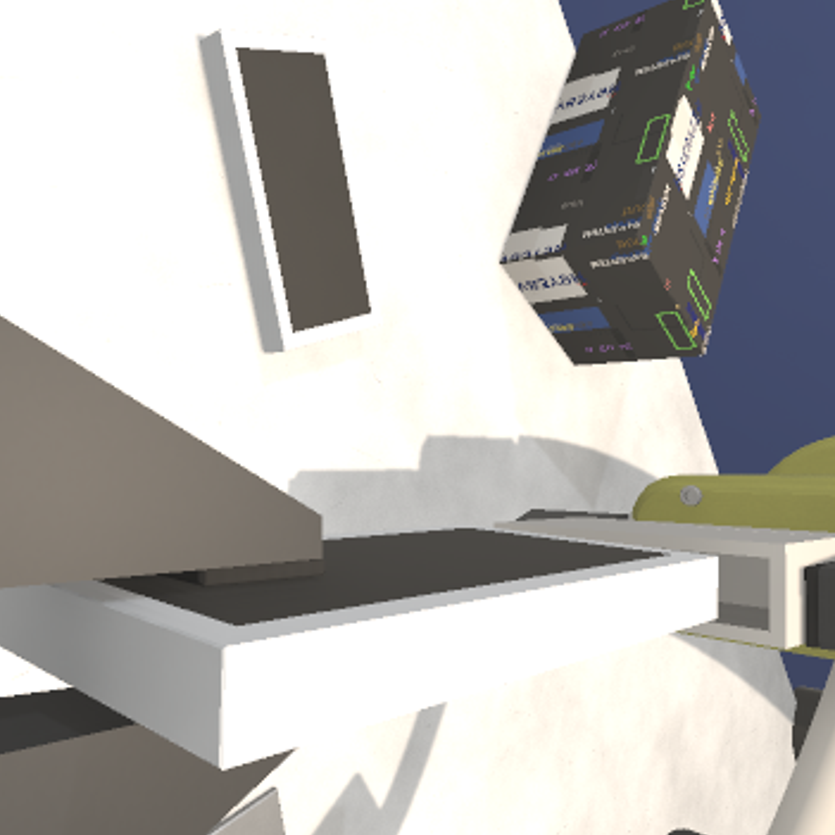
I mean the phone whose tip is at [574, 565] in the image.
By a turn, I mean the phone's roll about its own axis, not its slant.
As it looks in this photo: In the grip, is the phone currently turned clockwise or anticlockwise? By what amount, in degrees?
3 deg clockwise

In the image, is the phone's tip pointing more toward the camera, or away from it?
away

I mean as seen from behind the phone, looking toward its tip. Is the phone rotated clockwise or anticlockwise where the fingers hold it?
clockwise
